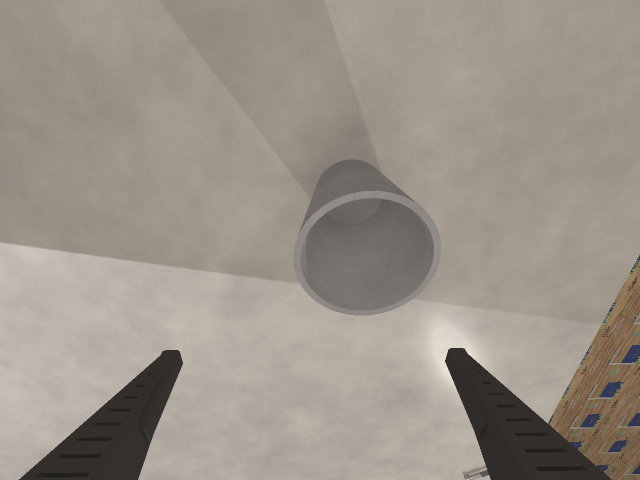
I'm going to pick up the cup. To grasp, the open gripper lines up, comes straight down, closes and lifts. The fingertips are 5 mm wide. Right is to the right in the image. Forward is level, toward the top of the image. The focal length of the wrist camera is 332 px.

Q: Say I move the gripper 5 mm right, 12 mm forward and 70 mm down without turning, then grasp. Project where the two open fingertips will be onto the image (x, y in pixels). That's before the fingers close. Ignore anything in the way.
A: (230, 238) and (415, 238)

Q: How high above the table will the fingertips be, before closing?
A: 62 mm

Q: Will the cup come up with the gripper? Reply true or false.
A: false
